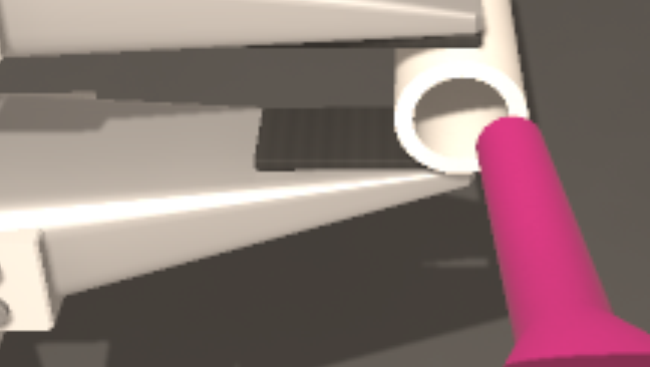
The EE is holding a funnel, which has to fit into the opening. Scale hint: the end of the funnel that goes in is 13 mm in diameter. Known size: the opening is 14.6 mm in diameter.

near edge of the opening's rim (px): (456, 77)
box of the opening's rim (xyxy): [413, 77, 509, 158]
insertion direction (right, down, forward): [-0.06, -0.52, 0.85]
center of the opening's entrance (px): (461, 118)
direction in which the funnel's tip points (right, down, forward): [-0.16, -0.51, 0.84]
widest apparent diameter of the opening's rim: 96 px
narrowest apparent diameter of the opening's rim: 81 px
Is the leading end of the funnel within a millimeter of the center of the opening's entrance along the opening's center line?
yes
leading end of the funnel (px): (509, 144)
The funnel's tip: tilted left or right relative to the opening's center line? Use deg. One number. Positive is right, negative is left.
-5
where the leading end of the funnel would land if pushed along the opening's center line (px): (508, 142)
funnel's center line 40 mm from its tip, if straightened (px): (532, 325)
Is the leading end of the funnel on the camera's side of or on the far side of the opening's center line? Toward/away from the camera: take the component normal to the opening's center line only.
far side
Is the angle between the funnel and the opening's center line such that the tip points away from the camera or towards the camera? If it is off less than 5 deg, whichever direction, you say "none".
none
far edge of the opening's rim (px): (465, 158)
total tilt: 5 deg
